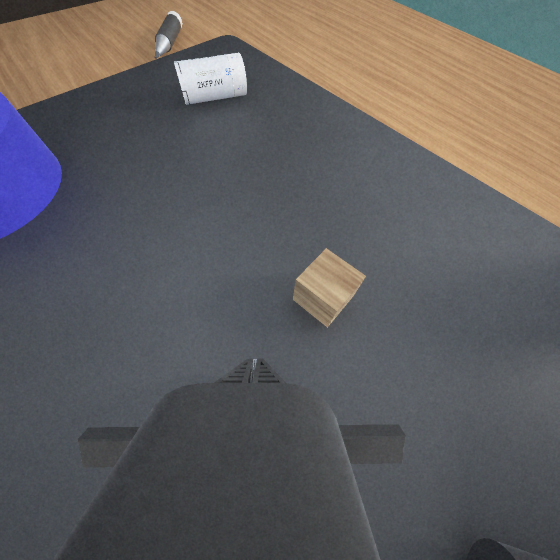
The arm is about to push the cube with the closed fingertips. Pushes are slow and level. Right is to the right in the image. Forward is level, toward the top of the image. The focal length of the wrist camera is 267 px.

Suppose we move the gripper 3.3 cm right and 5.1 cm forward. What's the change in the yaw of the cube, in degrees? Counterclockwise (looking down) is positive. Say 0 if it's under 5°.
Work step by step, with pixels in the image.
The push goes from (255, 367) to (312, 281).
In the image, it goes mostly up.
The center of mass is at (326, 288).
The push's line passes left of the center of mass.
Pushing up, left of the center of mass, turns it clockwise.
Answer: -24
